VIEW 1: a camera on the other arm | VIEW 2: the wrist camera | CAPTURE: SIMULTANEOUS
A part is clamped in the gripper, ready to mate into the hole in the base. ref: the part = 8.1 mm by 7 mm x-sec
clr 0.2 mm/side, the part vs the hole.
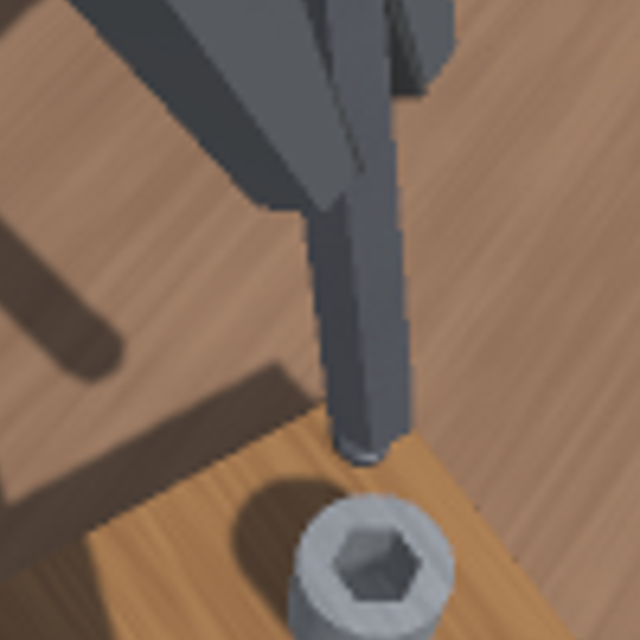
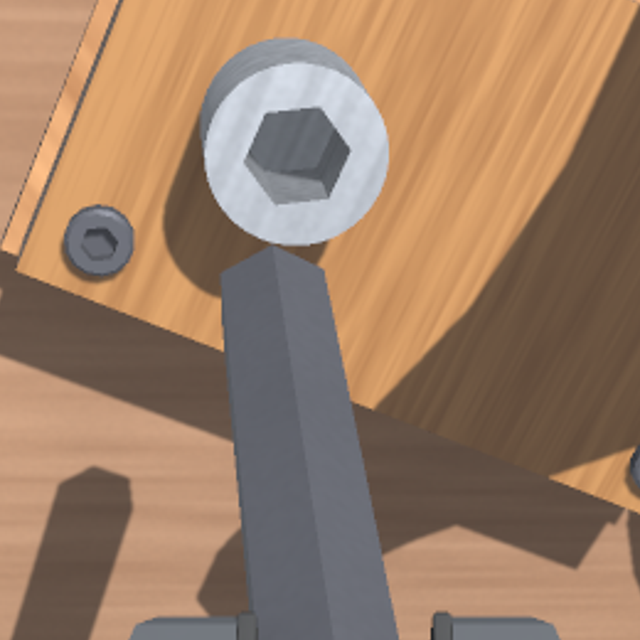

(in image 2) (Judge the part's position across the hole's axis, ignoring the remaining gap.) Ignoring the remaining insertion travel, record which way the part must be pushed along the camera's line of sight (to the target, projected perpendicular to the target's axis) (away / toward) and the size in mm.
Toward, 4.0 mm
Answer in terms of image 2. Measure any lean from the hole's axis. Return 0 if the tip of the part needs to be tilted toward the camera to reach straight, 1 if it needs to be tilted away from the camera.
1
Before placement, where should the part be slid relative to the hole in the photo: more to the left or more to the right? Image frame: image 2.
It should be slid more to the right.
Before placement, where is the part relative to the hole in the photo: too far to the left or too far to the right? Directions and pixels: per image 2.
It's too far to the left.
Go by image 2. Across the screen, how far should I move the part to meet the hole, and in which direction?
4.6 mm to the right
